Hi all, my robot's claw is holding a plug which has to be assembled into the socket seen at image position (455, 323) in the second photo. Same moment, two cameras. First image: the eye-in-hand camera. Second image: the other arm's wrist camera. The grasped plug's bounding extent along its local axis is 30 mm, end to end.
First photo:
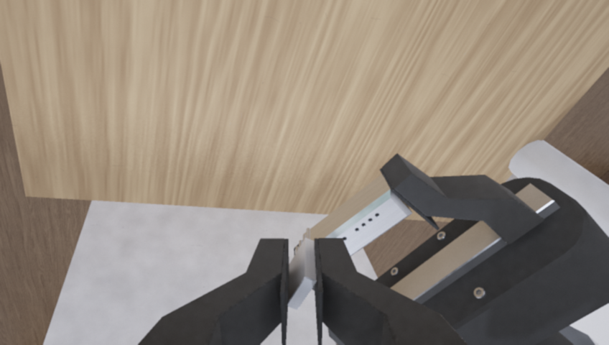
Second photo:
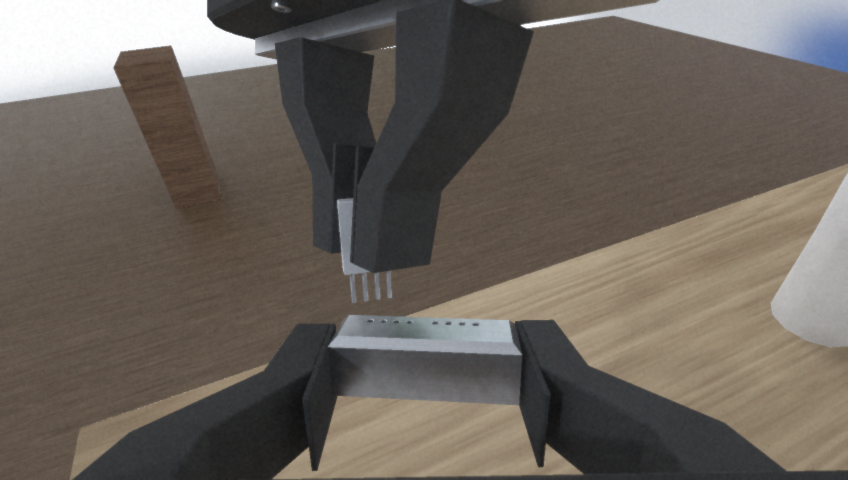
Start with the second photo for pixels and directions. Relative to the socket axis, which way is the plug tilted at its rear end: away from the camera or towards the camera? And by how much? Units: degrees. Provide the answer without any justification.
Away, 1°
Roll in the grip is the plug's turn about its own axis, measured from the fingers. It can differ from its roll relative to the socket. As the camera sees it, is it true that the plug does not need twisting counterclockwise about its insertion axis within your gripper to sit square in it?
No
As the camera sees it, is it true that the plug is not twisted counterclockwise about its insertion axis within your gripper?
Yes
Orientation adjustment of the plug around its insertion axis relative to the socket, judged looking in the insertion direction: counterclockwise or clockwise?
clockwise
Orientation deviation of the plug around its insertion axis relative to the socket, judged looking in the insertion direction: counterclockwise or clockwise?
counterclockwise
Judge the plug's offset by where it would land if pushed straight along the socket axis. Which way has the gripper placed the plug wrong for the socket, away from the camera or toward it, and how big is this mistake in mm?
Away from the camera, 16 mm.
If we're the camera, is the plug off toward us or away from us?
away from us
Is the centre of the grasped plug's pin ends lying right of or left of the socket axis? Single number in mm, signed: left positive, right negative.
+23
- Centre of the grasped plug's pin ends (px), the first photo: (302, 238)
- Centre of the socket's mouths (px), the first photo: (367, 222)
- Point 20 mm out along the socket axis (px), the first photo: (377, 255)
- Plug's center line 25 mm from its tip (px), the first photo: (301, 283)
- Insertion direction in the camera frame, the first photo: [-0.01, -0.43, 0.90]
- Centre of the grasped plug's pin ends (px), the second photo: (372, 299)
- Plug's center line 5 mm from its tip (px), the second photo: (371, 283)
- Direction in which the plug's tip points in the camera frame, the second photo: [0.03, 0.96, 0.28]
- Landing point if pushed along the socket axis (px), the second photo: (372, 300)
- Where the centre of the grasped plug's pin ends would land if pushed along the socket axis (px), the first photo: (302, 237)
